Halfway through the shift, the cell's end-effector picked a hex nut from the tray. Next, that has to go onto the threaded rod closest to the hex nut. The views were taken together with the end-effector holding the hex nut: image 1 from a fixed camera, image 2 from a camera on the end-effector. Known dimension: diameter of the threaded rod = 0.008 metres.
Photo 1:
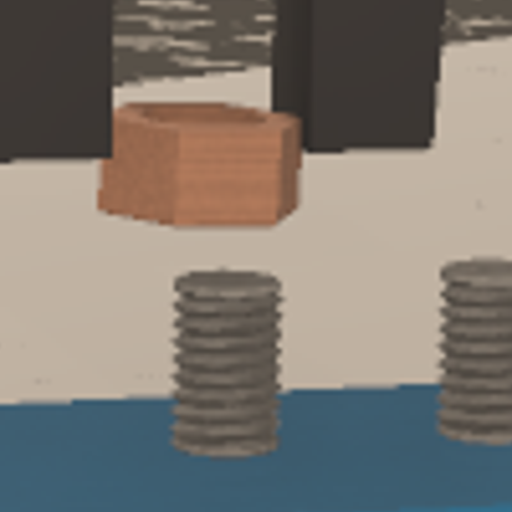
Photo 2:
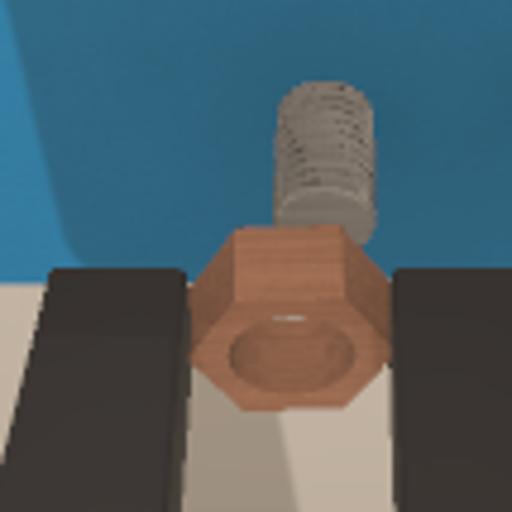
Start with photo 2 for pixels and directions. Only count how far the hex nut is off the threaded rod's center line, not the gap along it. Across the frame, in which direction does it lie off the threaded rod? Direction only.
left
